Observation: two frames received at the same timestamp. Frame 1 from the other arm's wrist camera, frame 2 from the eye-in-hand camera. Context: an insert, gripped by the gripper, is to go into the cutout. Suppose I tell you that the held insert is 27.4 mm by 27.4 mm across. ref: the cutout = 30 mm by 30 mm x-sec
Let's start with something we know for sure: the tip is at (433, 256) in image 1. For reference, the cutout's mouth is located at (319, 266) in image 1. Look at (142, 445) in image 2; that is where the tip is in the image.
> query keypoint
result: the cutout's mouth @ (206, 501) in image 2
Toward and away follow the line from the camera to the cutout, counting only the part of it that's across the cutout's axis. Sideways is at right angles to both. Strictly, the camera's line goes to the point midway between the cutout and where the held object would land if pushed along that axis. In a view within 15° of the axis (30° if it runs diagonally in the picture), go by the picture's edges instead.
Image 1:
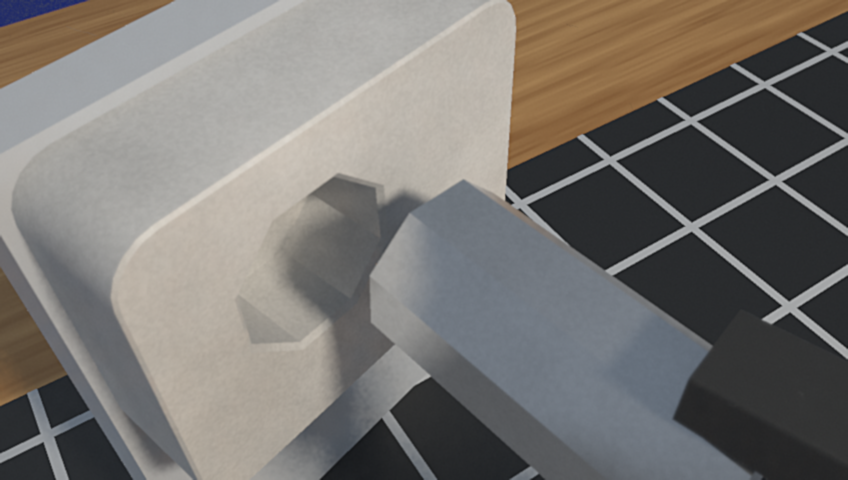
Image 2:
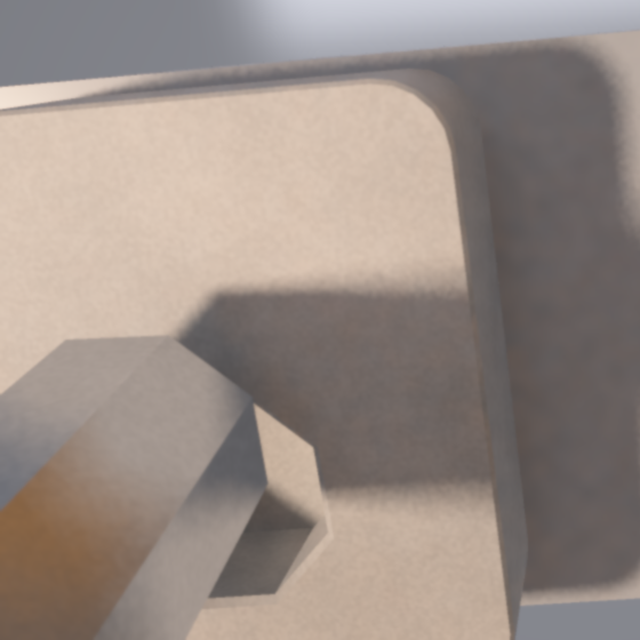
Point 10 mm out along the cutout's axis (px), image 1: (363, 297)
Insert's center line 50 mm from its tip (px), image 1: (693, 462)
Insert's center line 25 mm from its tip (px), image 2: (34, 580)
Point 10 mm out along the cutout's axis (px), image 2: (174, 539)
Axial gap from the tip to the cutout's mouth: 12.7 mm
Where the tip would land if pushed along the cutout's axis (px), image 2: (187, 404)
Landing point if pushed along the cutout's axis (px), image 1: (377, 221)
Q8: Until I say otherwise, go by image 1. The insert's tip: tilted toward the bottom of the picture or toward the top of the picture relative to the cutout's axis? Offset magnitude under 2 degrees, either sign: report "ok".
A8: Up
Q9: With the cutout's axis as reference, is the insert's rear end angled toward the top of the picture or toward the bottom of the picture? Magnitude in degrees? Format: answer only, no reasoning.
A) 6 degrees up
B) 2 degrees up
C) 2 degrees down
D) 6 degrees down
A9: D
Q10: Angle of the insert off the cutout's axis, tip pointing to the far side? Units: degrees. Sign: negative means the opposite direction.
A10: 1
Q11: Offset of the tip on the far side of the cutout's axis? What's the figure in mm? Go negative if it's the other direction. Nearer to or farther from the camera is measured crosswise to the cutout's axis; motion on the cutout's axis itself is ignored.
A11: 7.1
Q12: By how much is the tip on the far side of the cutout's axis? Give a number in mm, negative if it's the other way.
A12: 7.1
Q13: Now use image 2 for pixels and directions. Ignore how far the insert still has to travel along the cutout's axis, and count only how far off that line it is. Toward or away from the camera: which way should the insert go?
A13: Away from the camera
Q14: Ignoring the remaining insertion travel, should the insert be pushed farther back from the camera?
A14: Yes.
